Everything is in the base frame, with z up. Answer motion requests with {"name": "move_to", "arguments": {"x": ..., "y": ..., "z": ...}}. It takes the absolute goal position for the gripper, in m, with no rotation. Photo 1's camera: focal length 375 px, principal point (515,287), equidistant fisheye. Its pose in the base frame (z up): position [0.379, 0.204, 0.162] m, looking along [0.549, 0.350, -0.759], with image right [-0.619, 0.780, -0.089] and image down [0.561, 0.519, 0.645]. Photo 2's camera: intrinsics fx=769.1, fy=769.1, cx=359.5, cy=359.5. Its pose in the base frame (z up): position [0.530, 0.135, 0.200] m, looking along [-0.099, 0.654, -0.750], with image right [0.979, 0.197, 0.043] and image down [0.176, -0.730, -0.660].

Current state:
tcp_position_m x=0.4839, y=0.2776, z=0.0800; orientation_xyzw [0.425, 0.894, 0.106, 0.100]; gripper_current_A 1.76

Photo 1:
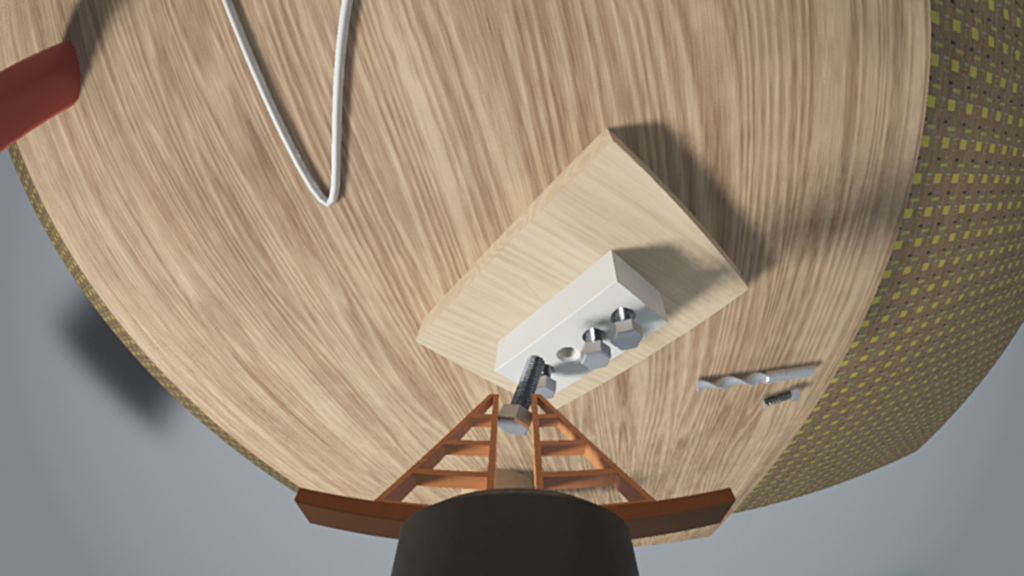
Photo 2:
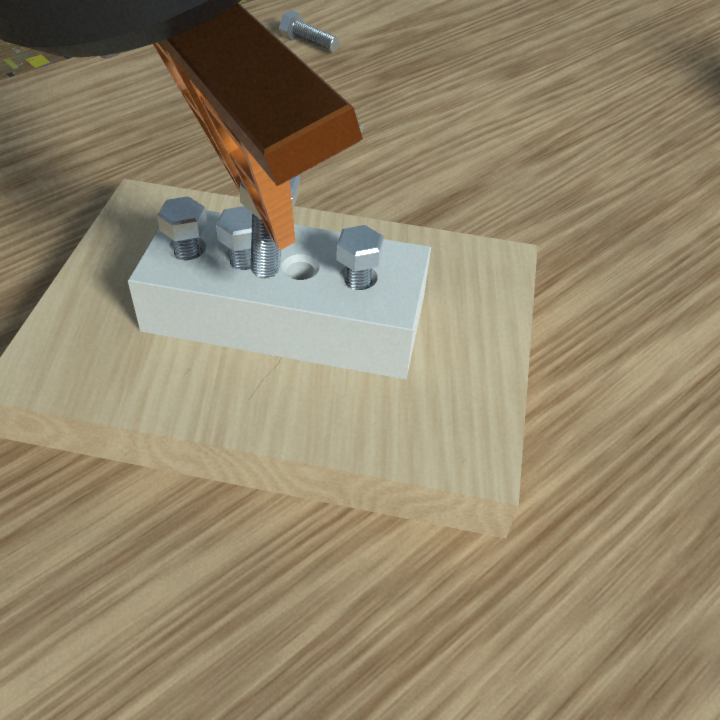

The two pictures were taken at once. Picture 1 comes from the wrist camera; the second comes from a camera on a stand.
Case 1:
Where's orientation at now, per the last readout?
[0.425, 0.894, 0.106, 0.100]
